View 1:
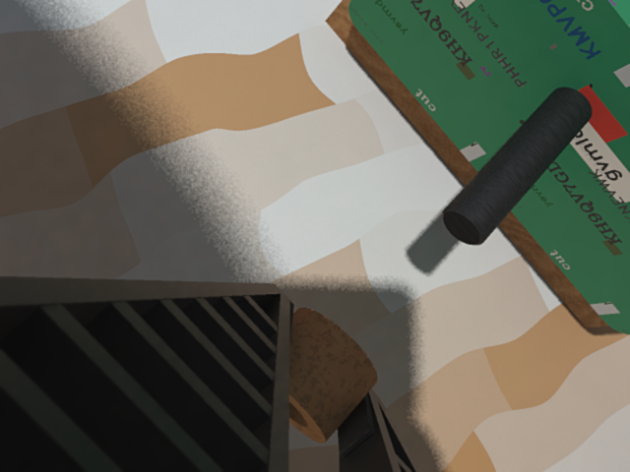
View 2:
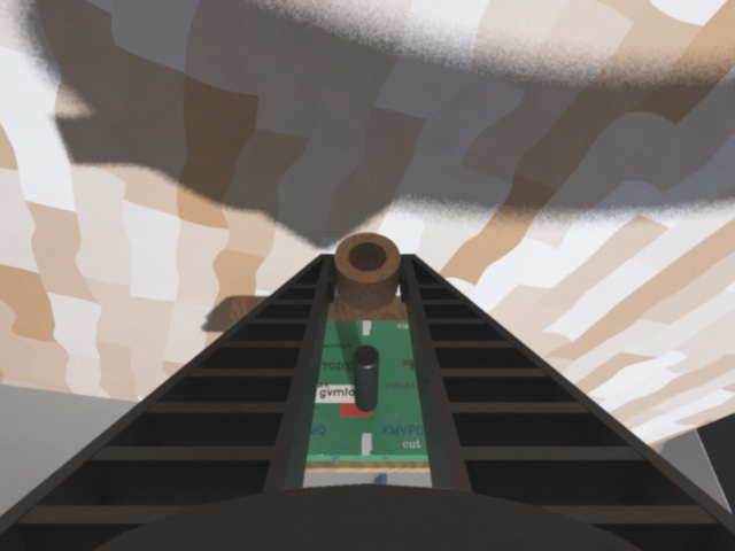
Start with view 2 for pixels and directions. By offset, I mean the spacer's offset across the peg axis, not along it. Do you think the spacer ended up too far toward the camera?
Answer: No
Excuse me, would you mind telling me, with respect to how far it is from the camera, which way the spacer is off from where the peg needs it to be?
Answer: Too far from the camera
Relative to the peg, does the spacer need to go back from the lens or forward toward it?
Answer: Forward toward the lens, 7.2 mm.
